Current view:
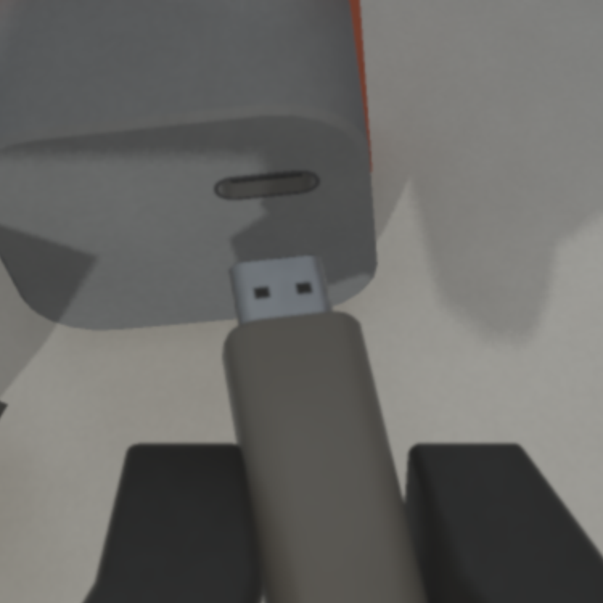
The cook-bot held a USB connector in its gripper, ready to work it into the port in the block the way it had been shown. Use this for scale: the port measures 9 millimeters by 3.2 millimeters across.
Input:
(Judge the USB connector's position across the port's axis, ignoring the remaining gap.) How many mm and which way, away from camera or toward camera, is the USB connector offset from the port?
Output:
1 mm toward the camera.
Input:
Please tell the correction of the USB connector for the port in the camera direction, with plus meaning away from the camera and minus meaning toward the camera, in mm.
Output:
+1 mm
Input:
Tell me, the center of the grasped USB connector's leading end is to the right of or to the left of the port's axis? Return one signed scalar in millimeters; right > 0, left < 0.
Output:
0
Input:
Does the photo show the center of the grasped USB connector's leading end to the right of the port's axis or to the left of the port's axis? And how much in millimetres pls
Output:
0 mm
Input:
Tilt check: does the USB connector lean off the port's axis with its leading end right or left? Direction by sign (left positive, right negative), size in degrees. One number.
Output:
7
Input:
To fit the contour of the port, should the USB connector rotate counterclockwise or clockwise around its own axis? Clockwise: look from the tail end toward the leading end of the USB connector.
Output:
Counterclockwise
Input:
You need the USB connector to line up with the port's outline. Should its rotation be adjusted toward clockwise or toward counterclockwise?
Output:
It should be adjusted toward counterclockwise.
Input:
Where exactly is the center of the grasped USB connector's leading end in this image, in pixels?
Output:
[274, 263]
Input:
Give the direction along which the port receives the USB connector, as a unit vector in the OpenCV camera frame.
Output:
[-0.02, -0.80, 0.60]
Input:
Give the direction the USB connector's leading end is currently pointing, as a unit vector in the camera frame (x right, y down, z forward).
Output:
[-0.13, -0.79, 0.60]
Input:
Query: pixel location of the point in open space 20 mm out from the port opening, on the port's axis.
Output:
[281, 389]
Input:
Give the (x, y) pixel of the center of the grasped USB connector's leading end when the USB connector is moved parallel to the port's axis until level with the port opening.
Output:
[268, 180]
